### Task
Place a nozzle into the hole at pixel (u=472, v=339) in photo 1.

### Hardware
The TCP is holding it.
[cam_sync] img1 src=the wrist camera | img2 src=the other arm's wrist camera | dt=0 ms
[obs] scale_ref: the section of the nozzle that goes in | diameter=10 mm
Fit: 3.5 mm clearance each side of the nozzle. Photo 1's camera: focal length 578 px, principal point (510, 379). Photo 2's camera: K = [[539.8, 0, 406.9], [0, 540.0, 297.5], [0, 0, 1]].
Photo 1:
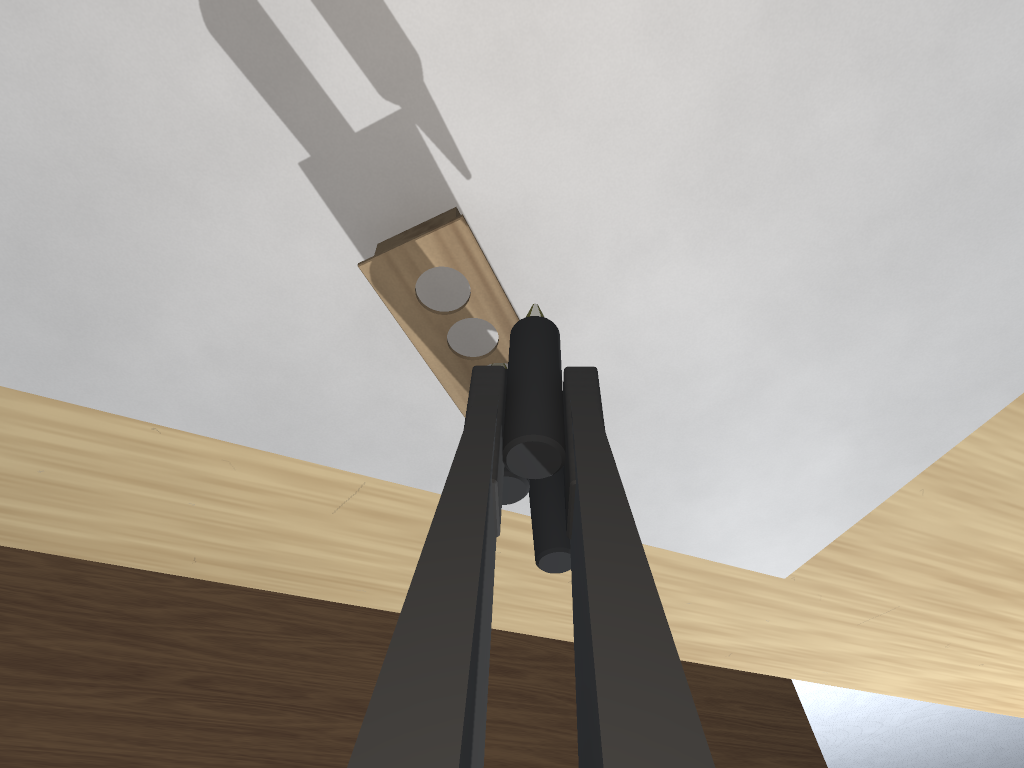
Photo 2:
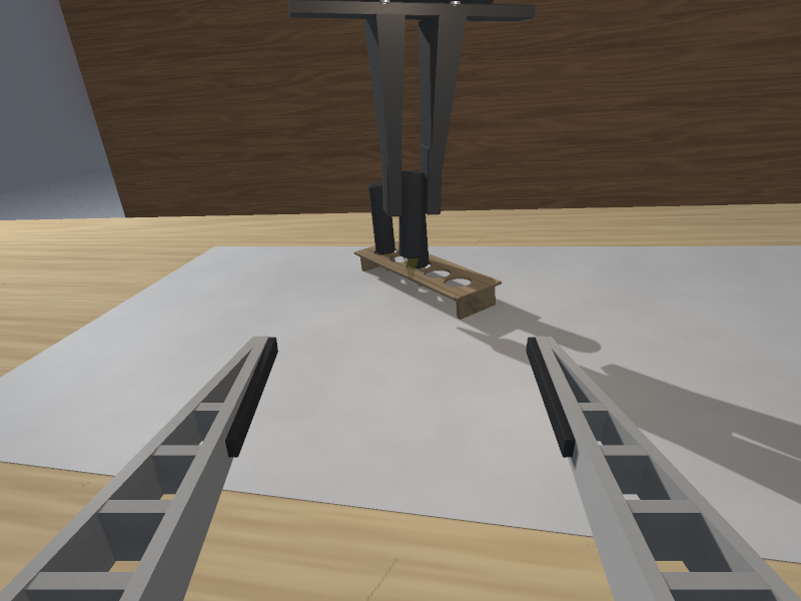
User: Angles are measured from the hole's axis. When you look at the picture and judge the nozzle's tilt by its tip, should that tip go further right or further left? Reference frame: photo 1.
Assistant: The tip should go further left.

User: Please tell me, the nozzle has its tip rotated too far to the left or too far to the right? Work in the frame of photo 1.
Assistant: Too far to the right.

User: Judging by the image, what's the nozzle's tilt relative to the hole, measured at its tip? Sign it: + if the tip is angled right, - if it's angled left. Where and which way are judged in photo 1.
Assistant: 5°

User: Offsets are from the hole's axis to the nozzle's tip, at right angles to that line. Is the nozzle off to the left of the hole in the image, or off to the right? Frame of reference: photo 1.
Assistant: It's off to the right.

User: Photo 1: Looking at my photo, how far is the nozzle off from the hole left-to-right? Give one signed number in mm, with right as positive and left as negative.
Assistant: +21 mm

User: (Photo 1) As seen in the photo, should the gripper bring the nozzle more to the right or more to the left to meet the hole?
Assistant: It should bring it more to the left.

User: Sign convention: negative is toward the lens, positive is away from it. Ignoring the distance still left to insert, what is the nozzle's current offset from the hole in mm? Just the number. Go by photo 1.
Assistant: -14

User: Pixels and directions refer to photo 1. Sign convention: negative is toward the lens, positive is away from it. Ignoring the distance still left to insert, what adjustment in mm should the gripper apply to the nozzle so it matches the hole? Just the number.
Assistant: 14

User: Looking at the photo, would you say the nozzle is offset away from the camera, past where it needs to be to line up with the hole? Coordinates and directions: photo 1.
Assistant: No
